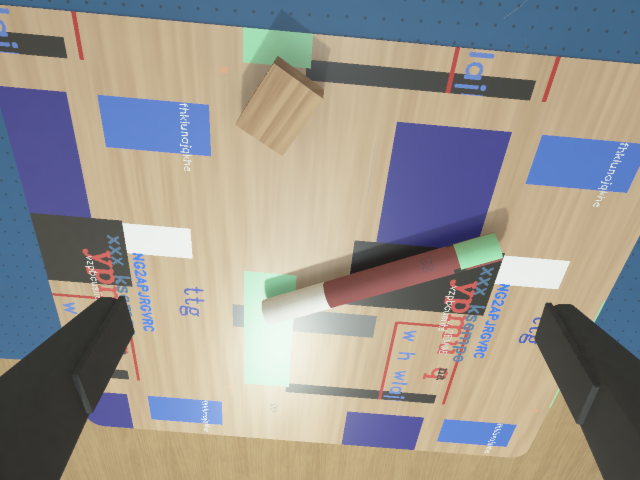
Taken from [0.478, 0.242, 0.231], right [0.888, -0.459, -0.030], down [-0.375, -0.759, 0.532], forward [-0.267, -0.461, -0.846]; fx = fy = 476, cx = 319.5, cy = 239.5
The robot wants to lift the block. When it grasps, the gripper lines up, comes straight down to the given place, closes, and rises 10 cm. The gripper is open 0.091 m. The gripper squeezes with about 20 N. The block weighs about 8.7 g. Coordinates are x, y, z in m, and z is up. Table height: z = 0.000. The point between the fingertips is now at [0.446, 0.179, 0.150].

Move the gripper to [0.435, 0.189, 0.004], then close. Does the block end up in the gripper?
Yes.

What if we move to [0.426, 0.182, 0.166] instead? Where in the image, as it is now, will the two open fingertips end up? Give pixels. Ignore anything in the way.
[16, 387] and [462, 396]

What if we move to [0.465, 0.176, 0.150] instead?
[207, 295] and [631, 301]

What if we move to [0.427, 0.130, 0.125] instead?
[210, 383] and [490, 389]
